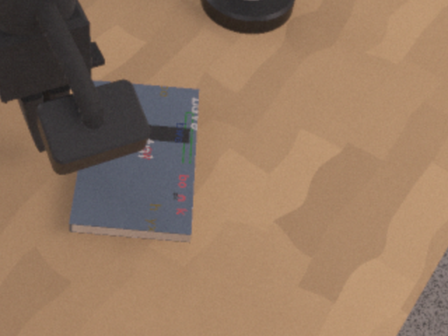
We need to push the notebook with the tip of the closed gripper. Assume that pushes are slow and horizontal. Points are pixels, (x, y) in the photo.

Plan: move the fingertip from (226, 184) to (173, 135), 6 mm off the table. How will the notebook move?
It slides, and turns counterclockwise by about 20° (seen from above).
